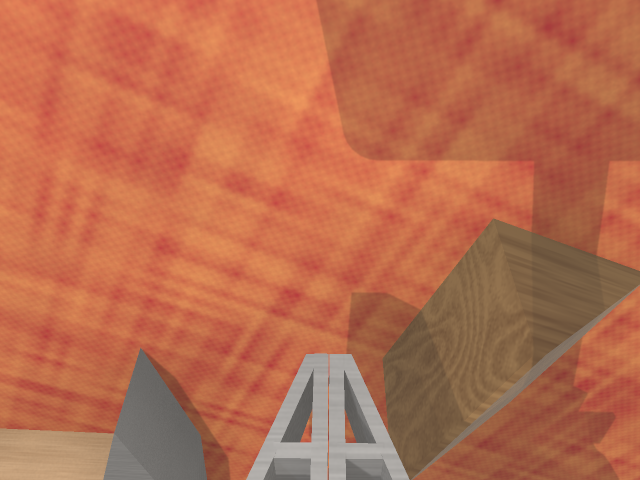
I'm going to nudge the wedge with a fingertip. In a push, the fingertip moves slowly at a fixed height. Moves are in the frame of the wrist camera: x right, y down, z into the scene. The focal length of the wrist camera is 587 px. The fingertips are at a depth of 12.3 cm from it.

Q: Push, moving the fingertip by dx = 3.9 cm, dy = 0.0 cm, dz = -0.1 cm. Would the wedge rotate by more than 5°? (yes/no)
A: yes

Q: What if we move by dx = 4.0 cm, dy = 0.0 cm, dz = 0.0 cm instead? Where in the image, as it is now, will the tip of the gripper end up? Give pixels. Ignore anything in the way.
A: [517, 370]

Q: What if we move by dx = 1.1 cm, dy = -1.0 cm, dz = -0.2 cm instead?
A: [383, 325]

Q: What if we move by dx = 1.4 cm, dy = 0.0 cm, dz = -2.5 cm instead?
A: [414, 403]

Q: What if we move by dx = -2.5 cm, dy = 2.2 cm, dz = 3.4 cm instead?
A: [232, 424]
